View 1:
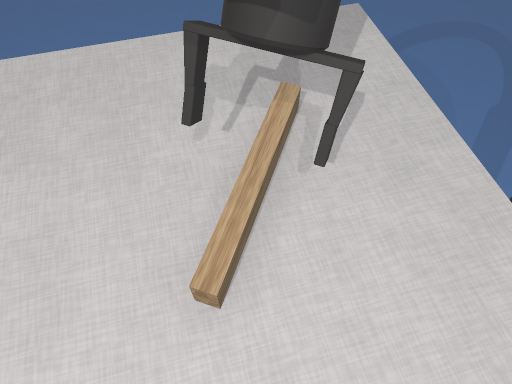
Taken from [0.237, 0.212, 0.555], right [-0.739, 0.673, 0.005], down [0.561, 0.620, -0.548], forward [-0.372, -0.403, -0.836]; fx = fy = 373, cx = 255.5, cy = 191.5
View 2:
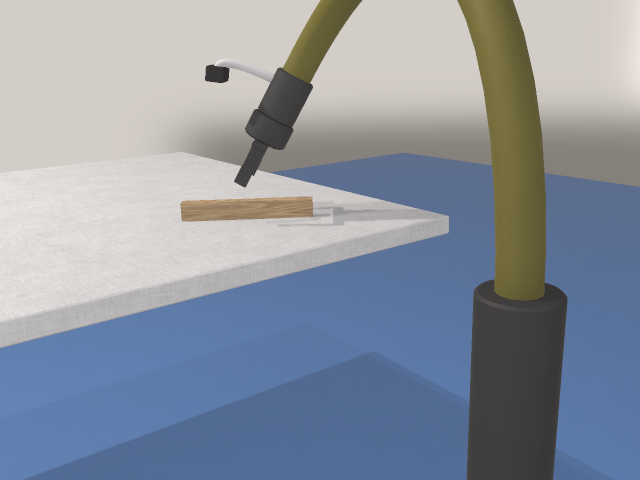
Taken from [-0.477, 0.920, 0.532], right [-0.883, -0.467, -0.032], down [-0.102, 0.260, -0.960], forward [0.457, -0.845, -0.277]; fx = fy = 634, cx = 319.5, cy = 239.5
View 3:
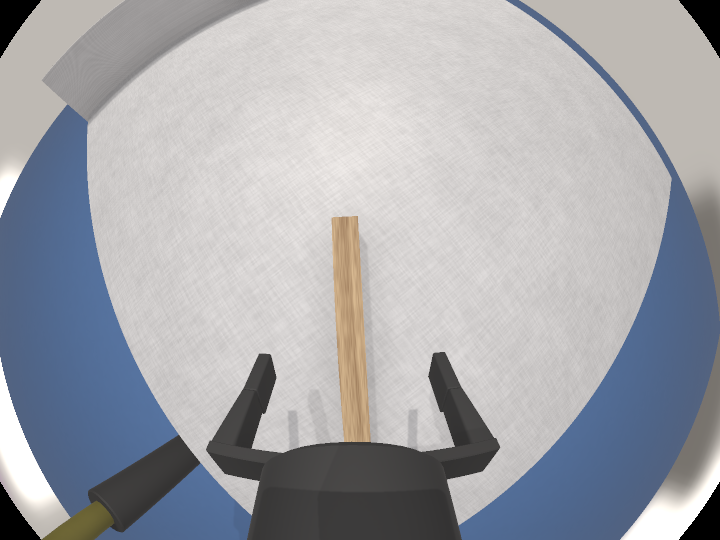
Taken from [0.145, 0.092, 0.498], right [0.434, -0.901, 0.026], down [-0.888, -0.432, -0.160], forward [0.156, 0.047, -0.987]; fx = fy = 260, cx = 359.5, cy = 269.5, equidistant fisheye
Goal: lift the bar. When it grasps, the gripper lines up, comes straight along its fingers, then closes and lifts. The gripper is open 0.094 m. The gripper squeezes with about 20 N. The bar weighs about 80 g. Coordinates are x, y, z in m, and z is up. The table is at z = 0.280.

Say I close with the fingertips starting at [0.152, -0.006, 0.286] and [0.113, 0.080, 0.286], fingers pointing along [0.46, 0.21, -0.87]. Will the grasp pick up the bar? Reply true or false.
false
